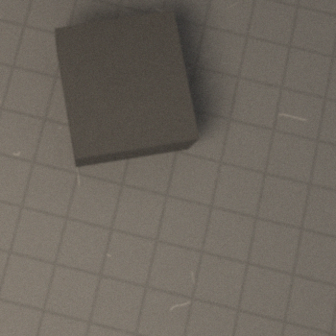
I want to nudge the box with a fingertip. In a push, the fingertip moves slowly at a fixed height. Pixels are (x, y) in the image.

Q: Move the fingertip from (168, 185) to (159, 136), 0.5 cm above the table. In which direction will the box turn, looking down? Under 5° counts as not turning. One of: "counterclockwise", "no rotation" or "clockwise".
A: counterclockwise
